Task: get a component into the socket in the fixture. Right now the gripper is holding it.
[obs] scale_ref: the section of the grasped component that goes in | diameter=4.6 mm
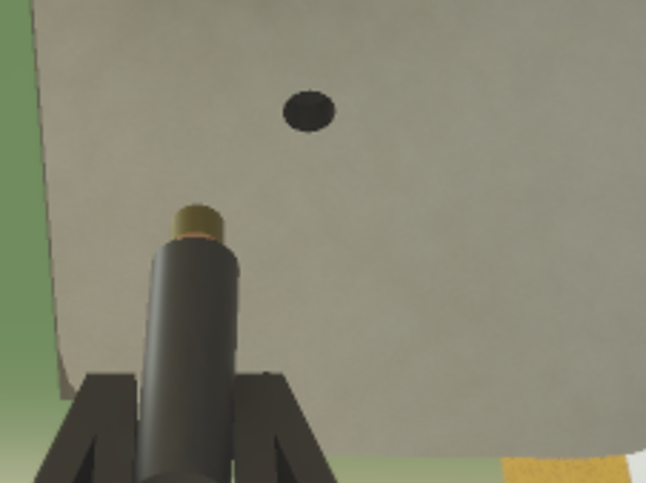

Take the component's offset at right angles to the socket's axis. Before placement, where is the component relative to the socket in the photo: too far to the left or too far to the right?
It's too far to the left.
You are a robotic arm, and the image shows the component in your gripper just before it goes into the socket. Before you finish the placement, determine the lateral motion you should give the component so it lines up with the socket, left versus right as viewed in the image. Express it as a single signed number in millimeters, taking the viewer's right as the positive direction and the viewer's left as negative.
+10.1 mm
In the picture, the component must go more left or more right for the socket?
More right
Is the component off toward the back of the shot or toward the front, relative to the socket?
Toward the front
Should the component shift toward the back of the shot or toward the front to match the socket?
Toward the back
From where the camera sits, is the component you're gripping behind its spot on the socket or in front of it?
In front
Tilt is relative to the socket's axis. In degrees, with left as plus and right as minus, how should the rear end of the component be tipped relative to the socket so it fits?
-2°
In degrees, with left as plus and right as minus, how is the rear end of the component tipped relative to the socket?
+2°
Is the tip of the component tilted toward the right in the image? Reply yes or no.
yes
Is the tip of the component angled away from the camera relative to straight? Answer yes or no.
no
